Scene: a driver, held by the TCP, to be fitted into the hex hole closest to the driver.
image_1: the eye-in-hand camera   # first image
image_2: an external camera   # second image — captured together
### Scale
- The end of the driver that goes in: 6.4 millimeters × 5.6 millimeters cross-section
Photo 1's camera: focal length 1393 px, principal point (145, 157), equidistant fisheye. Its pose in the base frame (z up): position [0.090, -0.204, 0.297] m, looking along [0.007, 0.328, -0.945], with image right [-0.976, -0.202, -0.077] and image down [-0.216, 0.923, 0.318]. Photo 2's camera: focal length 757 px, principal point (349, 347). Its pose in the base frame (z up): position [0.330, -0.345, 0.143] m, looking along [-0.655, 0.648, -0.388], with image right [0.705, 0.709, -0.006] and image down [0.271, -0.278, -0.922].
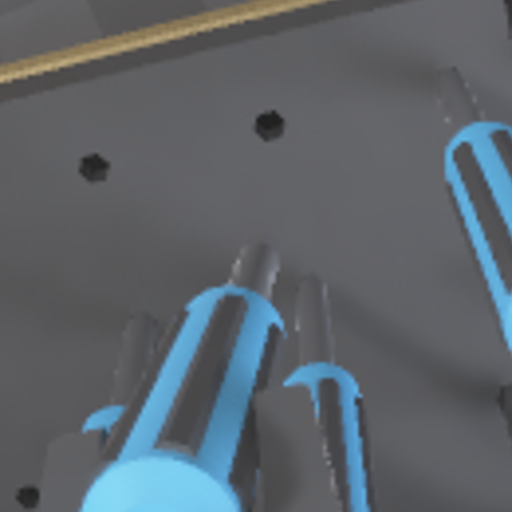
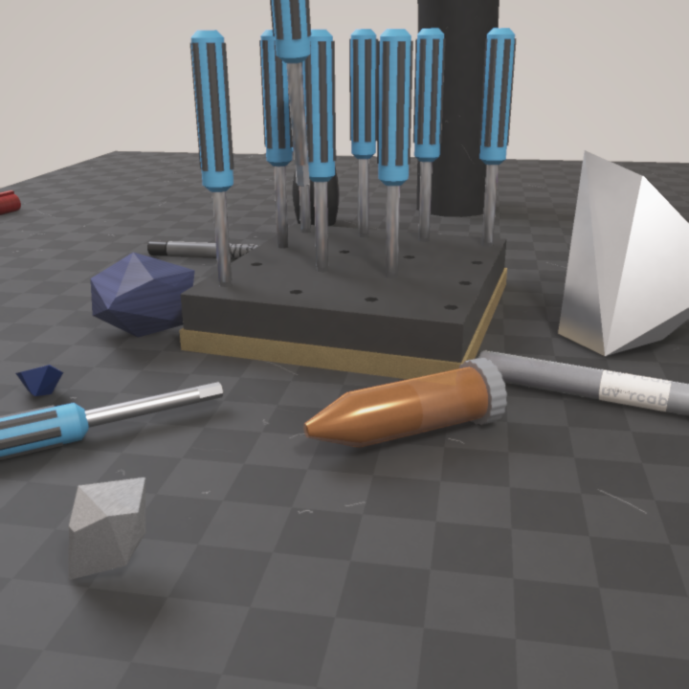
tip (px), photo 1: (262, 248)
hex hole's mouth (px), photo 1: (269, 126)
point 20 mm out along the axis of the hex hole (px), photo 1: (270, 157)
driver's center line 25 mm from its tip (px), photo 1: (250, 282)
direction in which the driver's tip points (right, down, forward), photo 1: [0.16, -0.14, 0.98]
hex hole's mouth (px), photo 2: (296, 291)
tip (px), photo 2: (303, 184)
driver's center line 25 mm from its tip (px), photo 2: (299, 129)
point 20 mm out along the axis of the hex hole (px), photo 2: (294, 251)
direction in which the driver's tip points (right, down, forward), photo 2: [0.04, 0.83, 0.56]
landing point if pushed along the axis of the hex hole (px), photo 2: (306, 288)
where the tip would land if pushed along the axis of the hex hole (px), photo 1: (262, 154)
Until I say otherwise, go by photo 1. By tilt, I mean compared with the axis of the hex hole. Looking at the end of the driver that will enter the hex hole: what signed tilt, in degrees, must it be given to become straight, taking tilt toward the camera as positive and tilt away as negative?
10°
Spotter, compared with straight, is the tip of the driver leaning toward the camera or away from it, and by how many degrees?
Away from the camera, 10°
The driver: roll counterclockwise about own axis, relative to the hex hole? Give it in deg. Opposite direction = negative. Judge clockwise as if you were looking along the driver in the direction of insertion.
0
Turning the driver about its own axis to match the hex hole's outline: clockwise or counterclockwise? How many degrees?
0°
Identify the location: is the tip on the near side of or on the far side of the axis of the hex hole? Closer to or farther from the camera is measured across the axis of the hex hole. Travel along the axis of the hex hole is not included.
far side
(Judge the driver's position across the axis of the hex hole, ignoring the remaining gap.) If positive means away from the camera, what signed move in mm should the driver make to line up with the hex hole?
-6.1 mm
